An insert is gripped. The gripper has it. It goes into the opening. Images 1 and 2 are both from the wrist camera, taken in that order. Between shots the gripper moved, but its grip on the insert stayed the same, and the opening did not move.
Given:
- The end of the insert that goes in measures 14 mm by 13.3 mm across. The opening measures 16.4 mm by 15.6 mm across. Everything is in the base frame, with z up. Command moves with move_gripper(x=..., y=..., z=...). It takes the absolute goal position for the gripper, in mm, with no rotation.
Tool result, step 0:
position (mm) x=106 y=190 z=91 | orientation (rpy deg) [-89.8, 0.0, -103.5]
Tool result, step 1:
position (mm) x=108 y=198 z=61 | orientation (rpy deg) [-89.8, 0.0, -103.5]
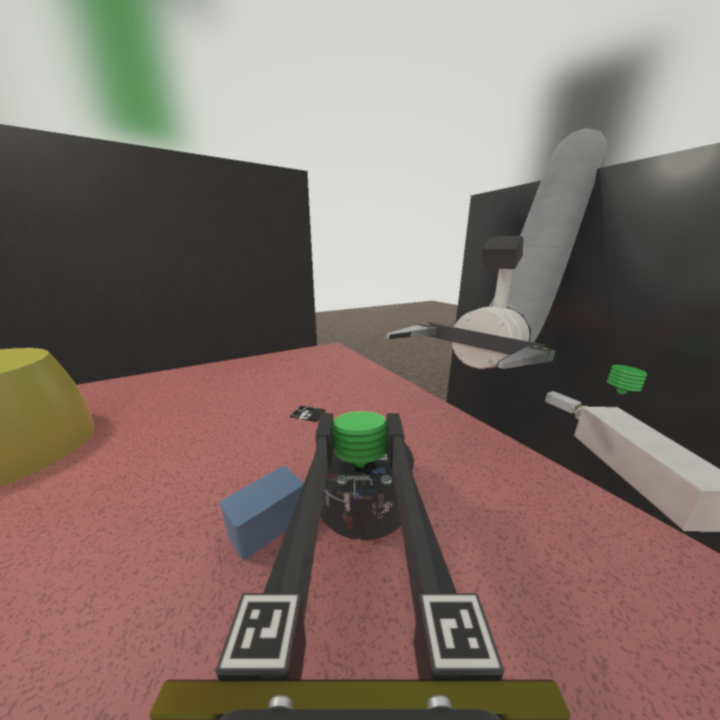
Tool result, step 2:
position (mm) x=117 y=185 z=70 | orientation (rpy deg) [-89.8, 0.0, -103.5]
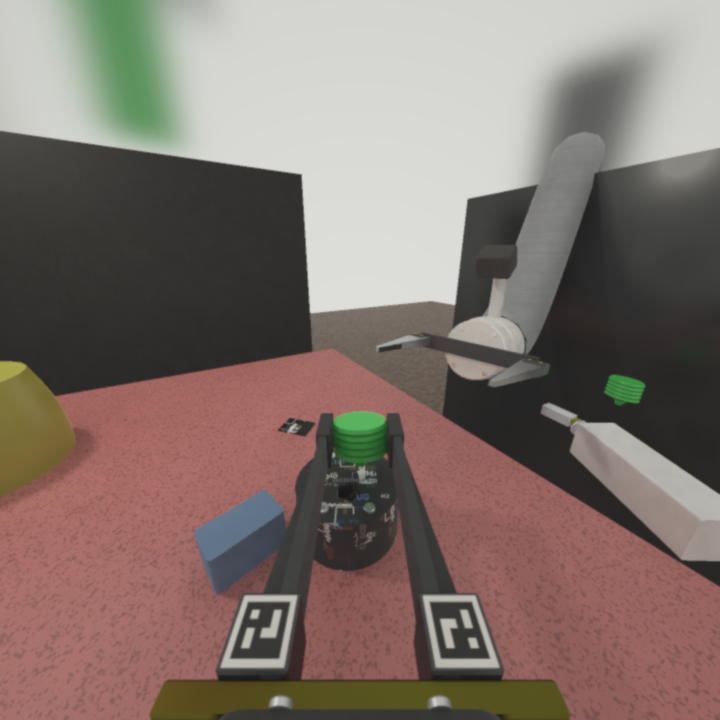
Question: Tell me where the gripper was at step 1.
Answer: x=108 y=198 z=61
